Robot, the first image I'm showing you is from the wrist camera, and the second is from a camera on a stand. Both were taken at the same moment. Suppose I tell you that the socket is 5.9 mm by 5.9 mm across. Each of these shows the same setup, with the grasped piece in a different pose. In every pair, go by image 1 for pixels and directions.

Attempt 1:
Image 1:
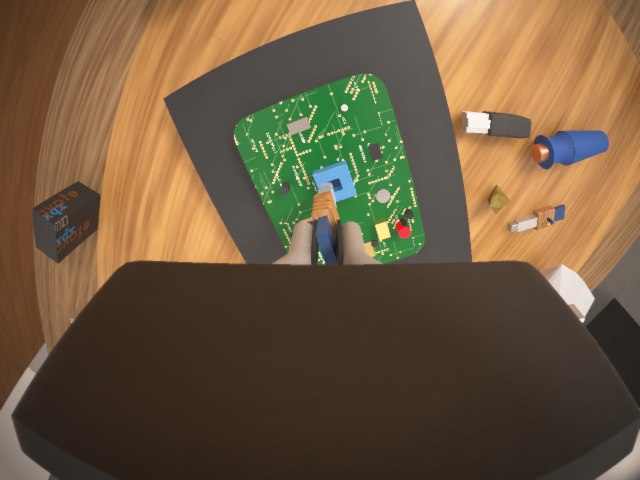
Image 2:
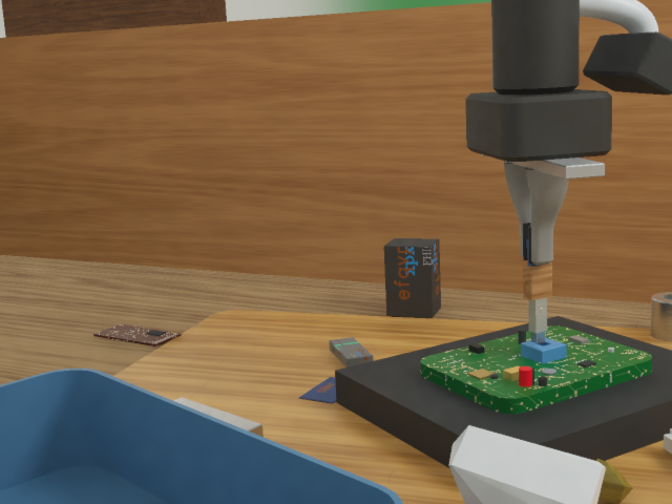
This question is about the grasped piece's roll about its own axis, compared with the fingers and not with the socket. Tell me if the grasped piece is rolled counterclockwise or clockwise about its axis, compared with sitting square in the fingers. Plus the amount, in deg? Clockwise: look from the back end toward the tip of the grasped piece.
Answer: 17° counterclockwise
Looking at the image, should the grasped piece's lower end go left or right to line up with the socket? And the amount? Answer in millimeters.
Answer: 4 mm right
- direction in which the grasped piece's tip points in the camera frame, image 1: [0.00, -0.48, 0.88]

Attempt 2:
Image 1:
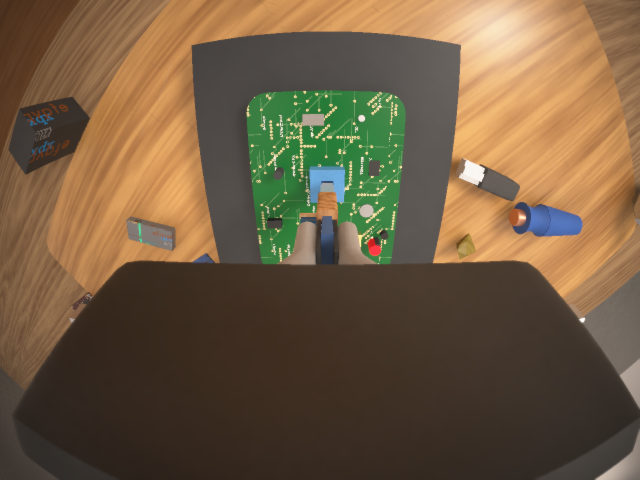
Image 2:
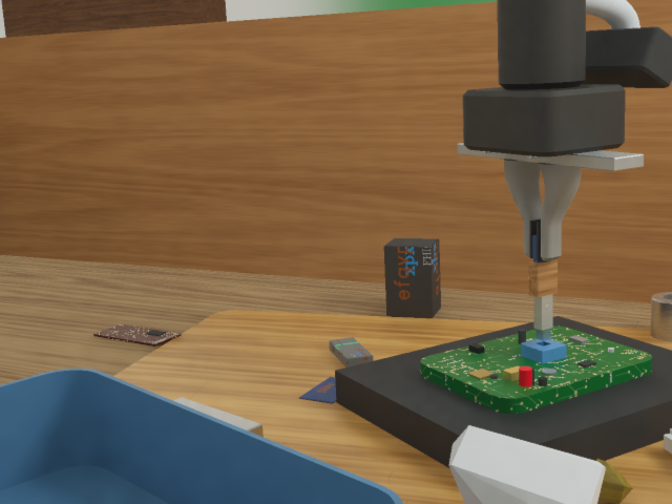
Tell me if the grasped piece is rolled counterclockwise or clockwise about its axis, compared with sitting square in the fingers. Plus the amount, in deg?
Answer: 0°
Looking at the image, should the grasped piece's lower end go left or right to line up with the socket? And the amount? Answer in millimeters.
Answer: 0 mm
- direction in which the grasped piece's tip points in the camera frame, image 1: [0.00, -0.48, 0.88]

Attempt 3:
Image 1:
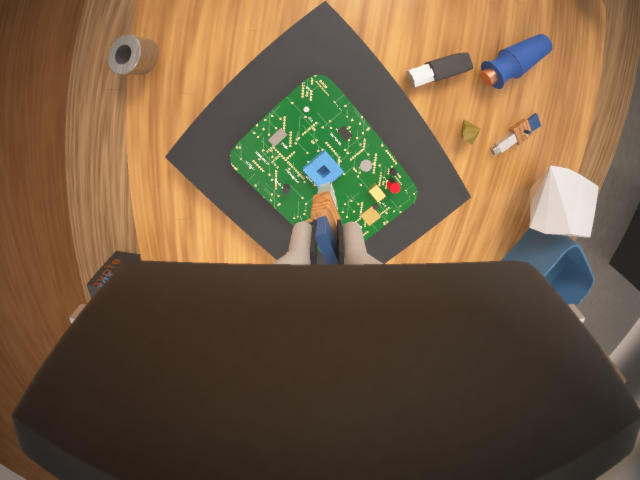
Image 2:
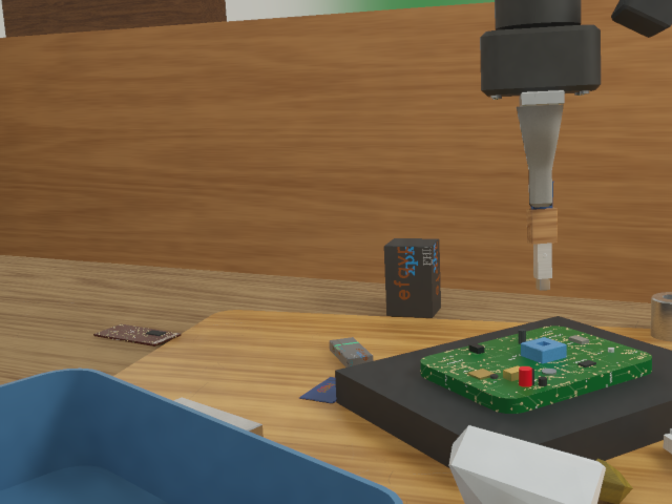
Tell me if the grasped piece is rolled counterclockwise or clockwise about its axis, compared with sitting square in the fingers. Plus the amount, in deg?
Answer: 21° counterclockwise
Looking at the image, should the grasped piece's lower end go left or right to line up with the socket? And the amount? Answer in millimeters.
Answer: 0 mm
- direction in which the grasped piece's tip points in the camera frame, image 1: [0.00, -0.48, 0.88]

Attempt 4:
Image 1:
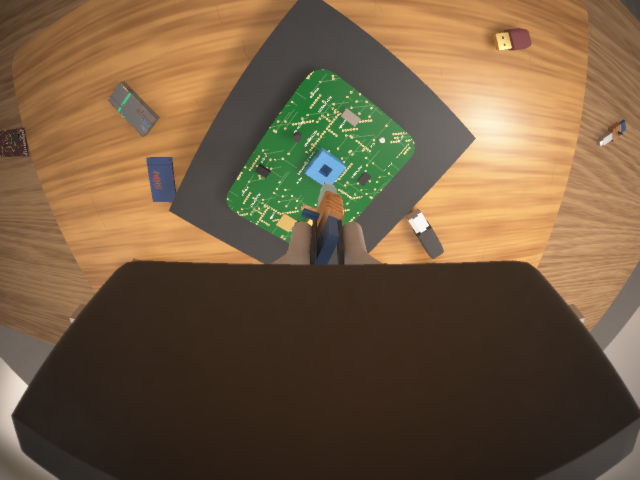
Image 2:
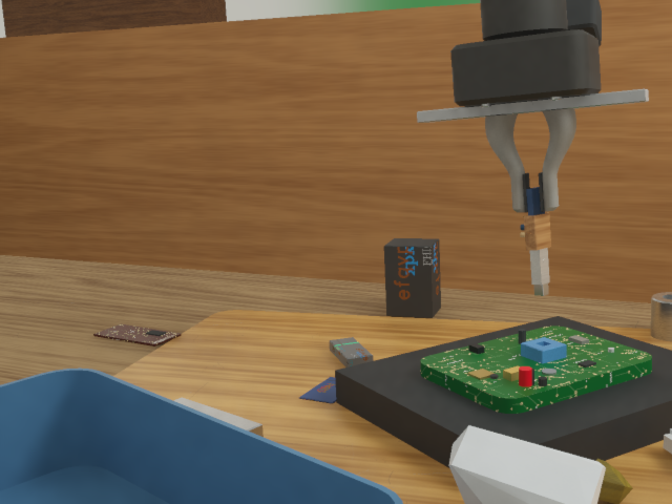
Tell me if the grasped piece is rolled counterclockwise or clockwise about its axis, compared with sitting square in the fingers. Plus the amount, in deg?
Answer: 22° clockwise
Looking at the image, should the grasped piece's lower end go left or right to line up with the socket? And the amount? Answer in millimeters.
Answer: 1 mm right
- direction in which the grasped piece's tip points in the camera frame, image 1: [0.00, -0.48, 0.88]
